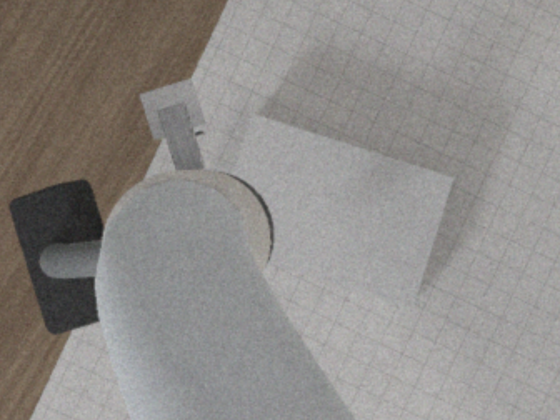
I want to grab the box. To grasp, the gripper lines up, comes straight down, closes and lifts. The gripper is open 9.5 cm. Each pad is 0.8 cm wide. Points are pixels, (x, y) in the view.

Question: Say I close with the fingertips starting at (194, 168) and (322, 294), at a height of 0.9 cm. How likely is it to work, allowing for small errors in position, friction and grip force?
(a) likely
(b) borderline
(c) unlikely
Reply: c
